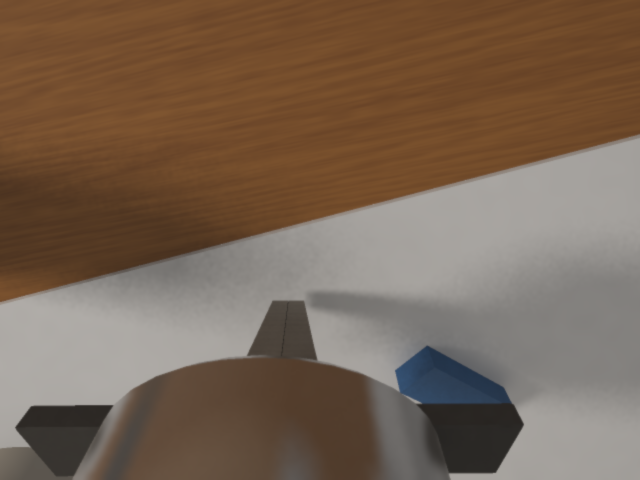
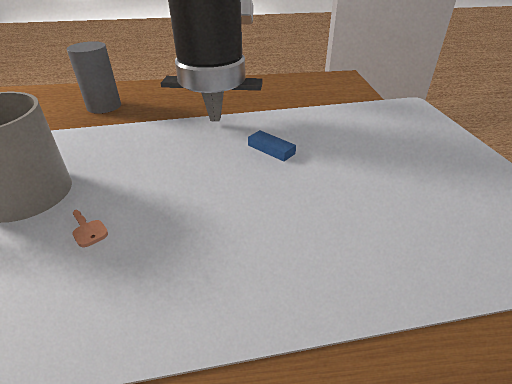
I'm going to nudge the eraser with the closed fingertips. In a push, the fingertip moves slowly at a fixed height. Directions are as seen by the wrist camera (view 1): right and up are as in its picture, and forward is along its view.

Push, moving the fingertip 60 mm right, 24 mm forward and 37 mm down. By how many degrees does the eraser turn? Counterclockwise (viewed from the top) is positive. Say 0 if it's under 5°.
0

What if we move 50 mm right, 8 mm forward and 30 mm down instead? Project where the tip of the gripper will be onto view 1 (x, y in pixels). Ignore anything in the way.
[418, 381]

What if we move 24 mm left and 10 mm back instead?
[214, 314]

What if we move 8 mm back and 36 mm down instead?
[286, 418]

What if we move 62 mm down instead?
[288, 475]
